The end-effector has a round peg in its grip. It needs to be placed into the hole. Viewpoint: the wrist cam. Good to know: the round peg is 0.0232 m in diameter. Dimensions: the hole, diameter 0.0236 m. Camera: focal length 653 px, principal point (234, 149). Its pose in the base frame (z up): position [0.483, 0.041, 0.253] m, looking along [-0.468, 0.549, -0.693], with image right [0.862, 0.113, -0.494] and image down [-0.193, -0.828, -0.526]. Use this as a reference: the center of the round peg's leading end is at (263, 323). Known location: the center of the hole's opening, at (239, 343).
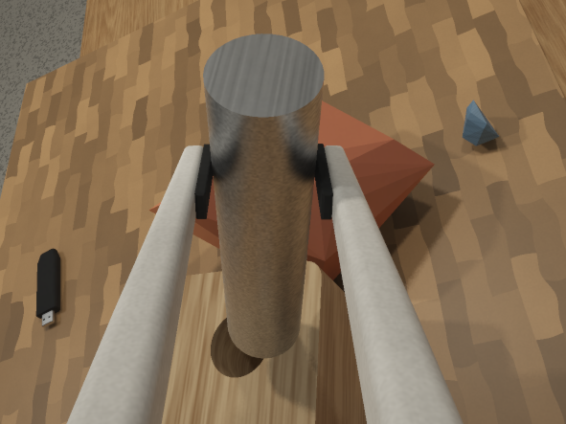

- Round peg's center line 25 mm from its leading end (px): (263, 285)
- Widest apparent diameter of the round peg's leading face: 73 px
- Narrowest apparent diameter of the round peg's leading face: 67 px
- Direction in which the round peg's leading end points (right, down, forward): [0.03, 0.64, 0.76]
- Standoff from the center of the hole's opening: 17 mm
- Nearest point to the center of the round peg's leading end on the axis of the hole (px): (214, 326)
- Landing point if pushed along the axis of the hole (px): (287, 340)
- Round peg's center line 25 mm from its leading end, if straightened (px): (224, 293)
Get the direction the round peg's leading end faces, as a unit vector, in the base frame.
[-0.45, -0.11, -0.89]
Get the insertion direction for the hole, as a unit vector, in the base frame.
[0.00, 0.00, -1.00]
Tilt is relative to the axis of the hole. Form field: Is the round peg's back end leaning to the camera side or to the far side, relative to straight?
The back end leans 20° to the camera side.
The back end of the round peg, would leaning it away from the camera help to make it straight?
Yes
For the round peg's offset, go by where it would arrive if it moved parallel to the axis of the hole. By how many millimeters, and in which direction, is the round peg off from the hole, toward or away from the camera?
16 mm toward the camera
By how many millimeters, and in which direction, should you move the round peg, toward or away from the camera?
16 mm away from the camera
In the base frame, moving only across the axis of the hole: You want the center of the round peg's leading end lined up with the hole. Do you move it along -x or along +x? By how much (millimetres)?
-x, 19 mm
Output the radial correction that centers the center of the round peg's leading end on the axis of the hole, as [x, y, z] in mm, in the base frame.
[-18.6, 0.0, 0.0]
